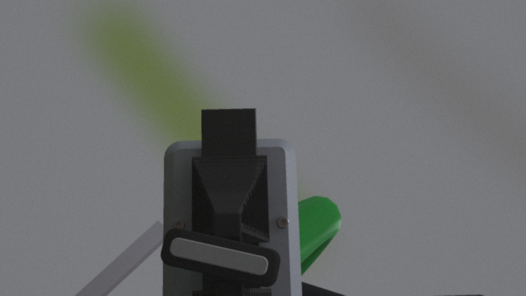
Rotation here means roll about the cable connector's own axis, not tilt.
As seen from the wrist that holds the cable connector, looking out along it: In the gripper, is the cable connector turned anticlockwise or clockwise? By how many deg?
anticlockwise, 14°
